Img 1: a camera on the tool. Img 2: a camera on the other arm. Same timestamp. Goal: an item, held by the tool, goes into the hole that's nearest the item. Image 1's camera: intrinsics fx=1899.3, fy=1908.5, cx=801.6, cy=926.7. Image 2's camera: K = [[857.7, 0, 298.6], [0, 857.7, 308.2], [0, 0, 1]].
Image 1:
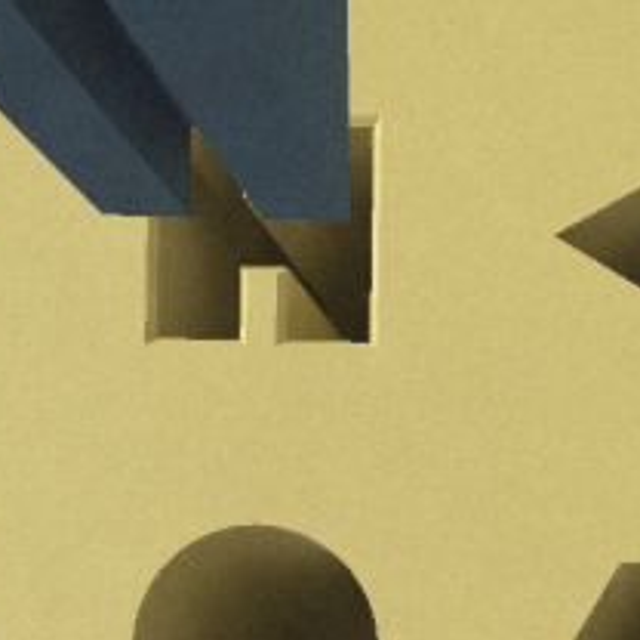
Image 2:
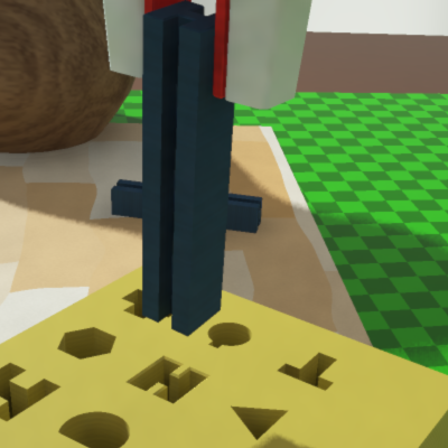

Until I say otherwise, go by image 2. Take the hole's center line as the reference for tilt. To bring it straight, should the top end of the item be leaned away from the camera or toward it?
Lean it 5.9 degrees away from the camera.
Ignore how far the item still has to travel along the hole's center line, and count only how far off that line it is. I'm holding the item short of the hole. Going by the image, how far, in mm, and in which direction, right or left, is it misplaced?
2.5 mm, right
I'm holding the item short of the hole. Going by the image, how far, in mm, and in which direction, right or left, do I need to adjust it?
2.5 mm, left
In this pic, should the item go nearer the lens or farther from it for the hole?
Farther
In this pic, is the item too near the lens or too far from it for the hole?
Too near
